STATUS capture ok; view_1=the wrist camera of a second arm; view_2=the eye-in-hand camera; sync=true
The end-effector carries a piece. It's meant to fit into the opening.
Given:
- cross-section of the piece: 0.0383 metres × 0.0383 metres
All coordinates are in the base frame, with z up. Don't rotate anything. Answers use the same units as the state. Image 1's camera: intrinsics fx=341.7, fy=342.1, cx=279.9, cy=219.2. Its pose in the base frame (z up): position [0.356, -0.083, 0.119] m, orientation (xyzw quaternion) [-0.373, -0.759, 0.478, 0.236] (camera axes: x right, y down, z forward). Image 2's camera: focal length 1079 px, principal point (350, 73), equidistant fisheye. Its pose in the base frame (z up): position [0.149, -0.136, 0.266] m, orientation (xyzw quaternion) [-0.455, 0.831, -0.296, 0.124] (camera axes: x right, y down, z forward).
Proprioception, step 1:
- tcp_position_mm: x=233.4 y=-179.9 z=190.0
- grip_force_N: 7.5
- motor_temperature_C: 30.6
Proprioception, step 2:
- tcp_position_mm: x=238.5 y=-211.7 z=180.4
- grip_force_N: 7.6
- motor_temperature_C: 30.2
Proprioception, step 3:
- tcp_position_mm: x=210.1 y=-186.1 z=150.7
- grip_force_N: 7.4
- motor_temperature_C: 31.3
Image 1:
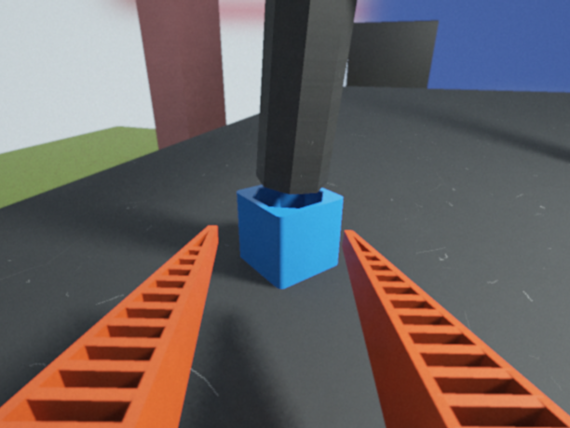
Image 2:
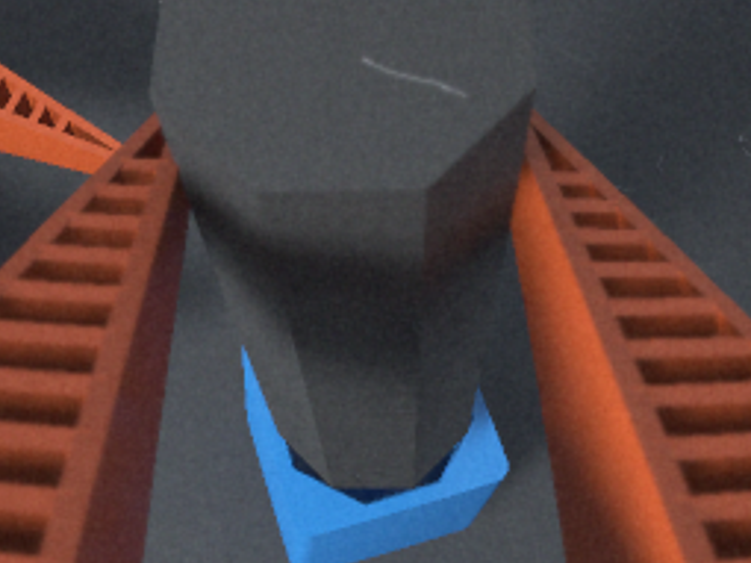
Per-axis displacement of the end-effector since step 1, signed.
x=-23.3 y=-6.2 z=-39.3
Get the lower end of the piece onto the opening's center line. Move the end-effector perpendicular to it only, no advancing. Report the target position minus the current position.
x=0.5 y=-1.5 z=0.0
